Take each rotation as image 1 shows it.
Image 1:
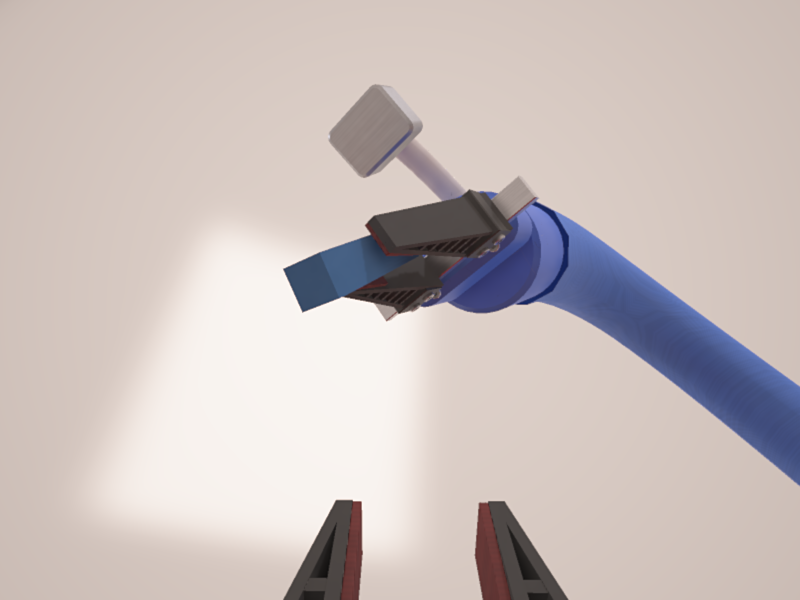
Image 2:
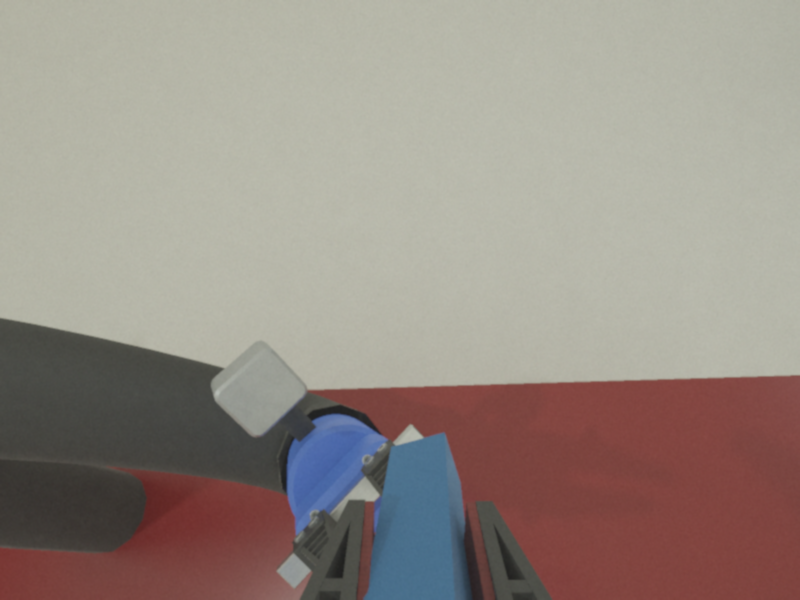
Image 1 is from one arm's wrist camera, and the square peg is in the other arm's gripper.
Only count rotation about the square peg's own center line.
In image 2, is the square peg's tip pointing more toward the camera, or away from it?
Away
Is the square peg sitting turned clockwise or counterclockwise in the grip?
Clockwise
